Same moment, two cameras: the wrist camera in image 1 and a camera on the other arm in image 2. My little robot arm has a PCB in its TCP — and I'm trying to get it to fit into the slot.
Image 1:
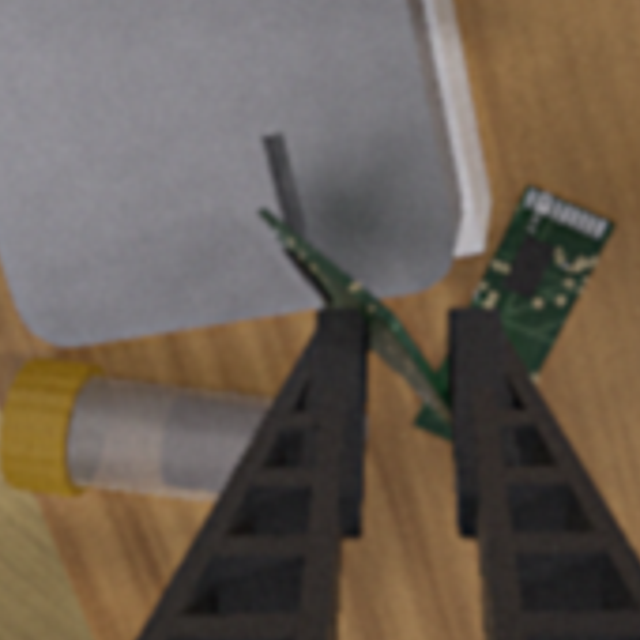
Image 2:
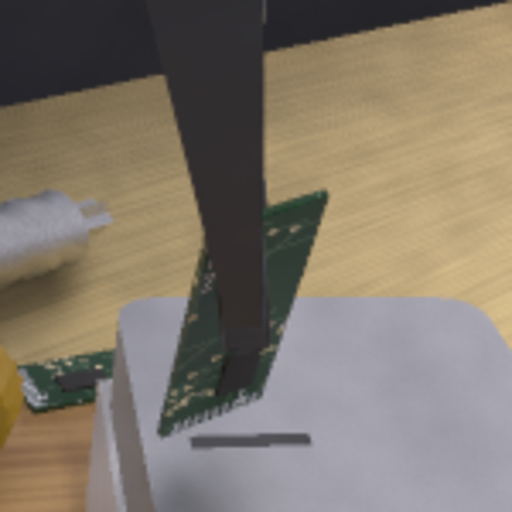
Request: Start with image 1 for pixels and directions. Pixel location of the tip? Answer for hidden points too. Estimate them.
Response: (294, 256)
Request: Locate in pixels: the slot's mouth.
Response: (288, 199)
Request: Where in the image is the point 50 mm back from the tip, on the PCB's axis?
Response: (396, 346)
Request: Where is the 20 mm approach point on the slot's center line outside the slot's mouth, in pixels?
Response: (262, 235)
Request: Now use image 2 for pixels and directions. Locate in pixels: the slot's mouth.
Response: (251, 440)
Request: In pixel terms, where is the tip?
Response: (209, 415)
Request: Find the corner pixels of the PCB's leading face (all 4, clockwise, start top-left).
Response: (156, 432), (257, 392), (260, 399), (160, 439)
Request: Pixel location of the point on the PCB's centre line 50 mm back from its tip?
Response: (255, 259)
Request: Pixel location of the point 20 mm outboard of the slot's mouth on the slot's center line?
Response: (264, 348)
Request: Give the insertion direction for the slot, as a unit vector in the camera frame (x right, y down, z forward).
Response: [-0.14, 0.94, 0.31]
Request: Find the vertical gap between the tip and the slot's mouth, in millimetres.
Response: 5.9 mm
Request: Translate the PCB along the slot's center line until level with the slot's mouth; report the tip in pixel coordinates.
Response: (206, 442)
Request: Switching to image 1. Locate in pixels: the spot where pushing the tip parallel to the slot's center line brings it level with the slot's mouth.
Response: (300, 245)
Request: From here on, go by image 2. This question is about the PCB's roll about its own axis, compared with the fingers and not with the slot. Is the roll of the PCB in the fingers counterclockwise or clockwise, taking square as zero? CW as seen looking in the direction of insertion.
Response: counterclockwise
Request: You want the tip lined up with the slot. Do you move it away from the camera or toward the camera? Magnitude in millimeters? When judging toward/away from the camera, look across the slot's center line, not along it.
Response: away, 2.4 mm
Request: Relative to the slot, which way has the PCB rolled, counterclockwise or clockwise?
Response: counterclockwise
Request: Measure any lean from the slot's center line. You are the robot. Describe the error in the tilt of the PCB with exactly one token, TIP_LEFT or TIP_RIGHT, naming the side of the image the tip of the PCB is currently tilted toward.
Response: TIP_LEFT
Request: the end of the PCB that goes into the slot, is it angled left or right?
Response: left
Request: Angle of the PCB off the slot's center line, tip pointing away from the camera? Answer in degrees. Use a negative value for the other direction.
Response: 27
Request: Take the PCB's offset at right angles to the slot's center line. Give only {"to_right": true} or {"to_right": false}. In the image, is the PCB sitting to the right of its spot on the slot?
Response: {"to_right": false}
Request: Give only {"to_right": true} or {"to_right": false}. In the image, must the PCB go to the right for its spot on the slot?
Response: {"to_right": true}
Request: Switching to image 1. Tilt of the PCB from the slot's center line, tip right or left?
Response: left
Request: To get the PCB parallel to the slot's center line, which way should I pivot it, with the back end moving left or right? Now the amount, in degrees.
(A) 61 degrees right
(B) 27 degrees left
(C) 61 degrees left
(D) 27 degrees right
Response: B
